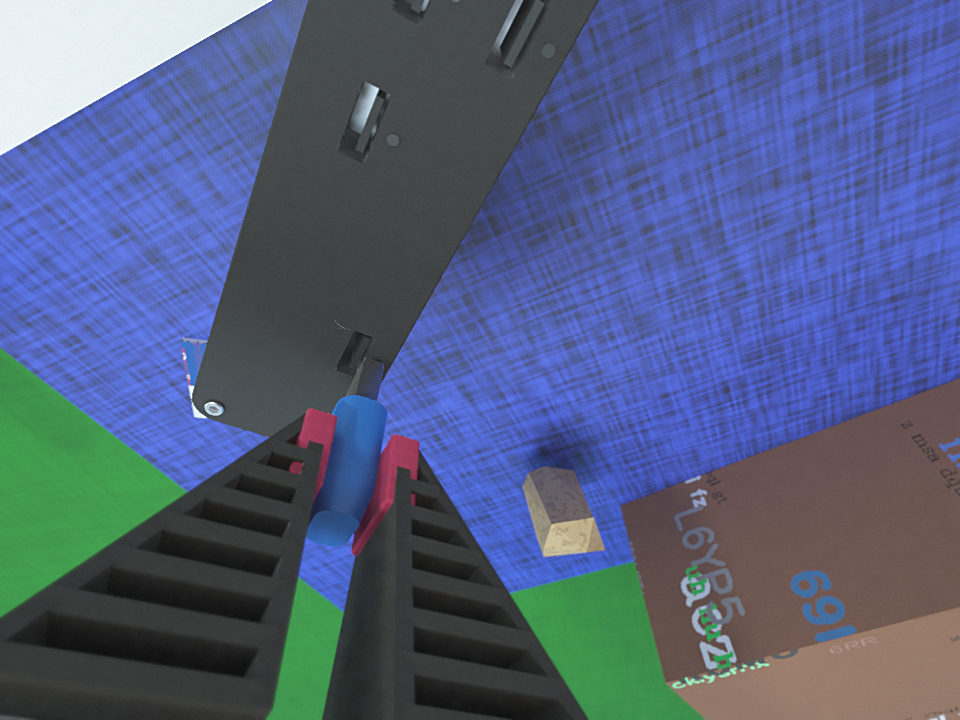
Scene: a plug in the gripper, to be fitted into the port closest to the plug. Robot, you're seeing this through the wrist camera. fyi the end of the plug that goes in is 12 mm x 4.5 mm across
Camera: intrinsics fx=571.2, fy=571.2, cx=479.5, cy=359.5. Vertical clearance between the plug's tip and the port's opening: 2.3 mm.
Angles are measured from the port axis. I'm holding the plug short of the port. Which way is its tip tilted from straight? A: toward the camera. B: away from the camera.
A
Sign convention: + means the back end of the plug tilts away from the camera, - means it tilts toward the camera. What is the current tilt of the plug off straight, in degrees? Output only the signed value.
+5
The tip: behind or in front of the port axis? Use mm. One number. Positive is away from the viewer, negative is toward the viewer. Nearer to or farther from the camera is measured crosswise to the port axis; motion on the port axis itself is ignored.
3.8
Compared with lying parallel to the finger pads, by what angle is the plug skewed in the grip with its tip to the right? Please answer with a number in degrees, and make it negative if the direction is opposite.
0
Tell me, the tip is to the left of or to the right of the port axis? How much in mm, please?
3.2 mm right
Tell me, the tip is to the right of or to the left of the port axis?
right
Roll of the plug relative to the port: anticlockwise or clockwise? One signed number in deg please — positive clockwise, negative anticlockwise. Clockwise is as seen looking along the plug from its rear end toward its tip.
-1
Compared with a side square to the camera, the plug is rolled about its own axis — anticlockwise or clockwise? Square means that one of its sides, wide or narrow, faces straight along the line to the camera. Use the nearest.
clockwise
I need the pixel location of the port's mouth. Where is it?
[354, 354]
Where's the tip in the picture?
[365, 377]
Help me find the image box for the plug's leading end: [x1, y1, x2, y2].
[347, 356, 385, 396]
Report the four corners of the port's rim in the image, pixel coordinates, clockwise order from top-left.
[354, 330], [375, 338], [355, 377], [334, 370]
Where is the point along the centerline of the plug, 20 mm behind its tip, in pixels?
[348, 452]
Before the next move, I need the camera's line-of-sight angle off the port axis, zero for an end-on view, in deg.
40
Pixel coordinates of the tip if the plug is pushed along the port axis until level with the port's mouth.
[367, 370]
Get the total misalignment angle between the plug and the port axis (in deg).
5
